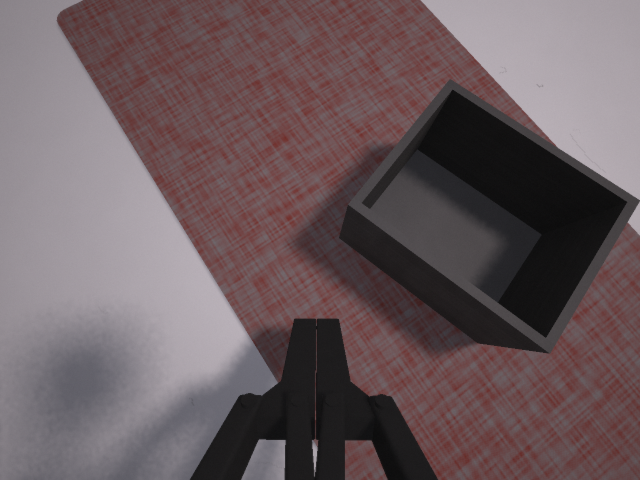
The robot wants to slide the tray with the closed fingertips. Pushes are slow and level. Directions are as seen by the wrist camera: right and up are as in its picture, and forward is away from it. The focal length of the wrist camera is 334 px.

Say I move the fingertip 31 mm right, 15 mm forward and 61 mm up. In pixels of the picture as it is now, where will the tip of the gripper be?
[381, 193]

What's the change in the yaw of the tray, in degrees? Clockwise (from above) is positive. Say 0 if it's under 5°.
22
